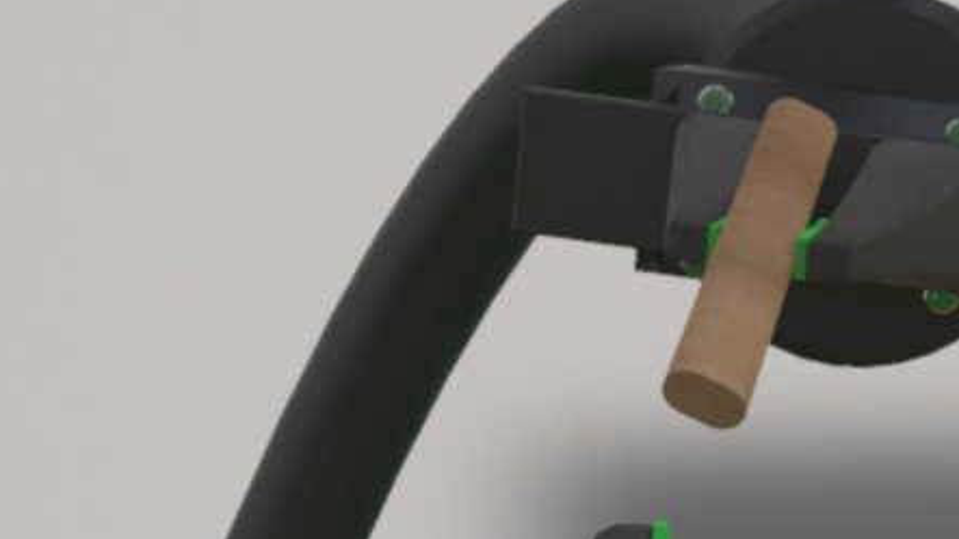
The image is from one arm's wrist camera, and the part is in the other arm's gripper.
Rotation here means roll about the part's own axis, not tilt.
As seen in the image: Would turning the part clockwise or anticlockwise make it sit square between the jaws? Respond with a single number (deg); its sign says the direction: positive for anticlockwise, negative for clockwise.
22.8
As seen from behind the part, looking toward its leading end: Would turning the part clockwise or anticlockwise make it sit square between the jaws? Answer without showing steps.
clockwise
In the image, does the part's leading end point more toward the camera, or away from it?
toward
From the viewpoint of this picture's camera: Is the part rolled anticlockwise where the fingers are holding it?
no
